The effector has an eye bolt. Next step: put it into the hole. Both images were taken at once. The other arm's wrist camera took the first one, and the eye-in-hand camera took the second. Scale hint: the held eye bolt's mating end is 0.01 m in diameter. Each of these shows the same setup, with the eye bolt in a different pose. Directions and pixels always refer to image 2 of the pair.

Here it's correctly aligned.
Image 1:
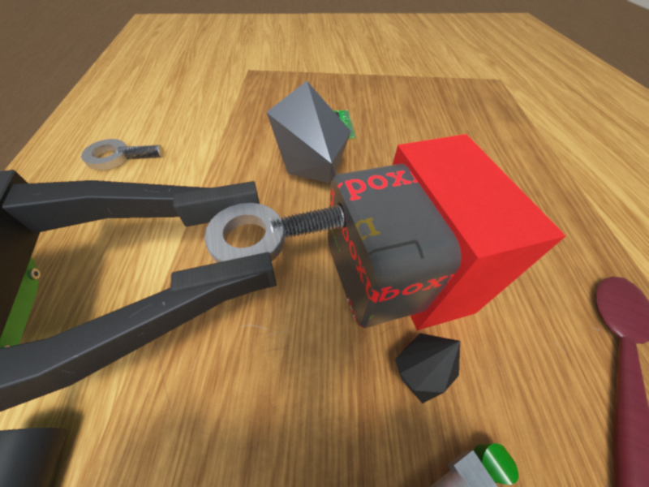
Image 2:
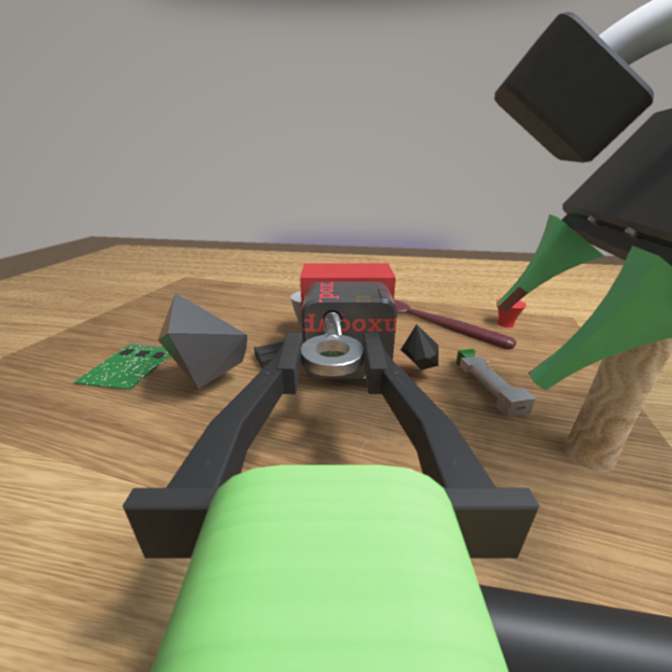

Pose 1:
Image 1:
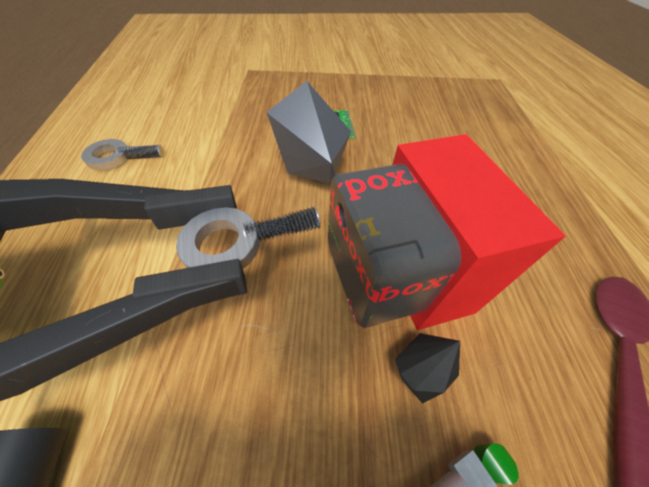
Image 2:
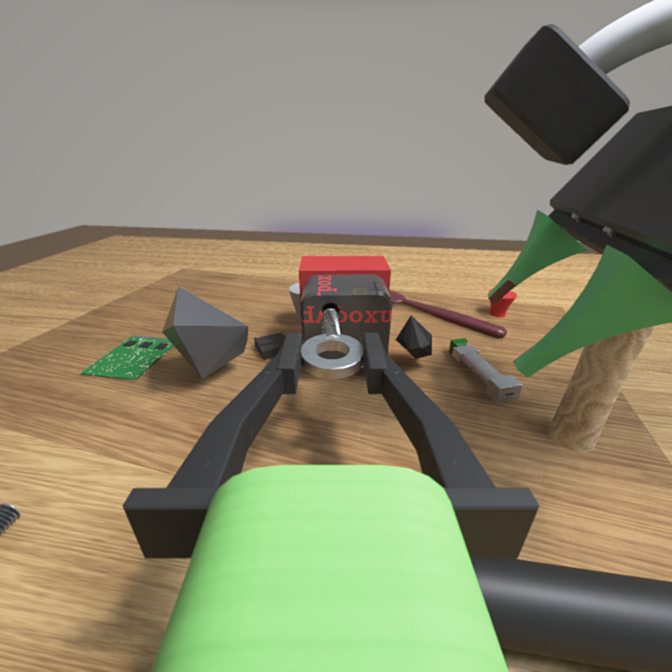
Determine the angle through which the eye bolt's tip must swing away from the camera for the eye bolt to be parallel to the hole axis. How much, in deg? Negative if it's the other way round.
3
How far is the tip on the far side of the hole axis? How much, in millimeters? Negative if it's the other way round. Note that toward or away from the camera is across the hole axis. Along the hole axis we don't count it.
-2.1
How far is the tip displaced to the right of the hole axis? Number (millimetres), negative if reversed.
-0.2
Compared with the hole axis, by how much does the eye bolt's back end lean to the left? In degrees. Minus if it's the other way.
-1
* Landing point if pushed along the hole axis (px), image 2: (330, 308)
